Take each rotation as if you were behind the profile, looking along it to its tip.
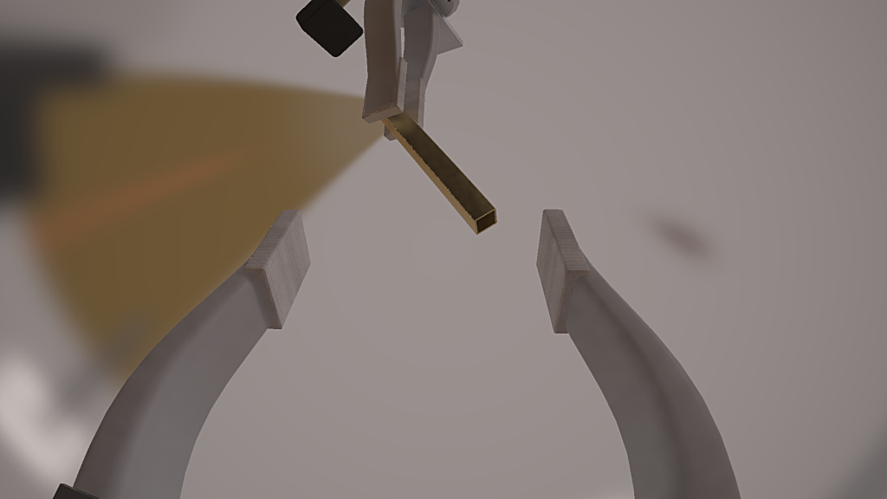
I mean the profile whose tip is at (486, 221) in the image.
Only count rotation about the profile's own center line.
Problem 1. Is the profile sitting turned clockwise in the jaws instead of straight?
No
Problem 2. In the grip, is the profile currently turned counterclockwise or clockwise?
Counterclockwise
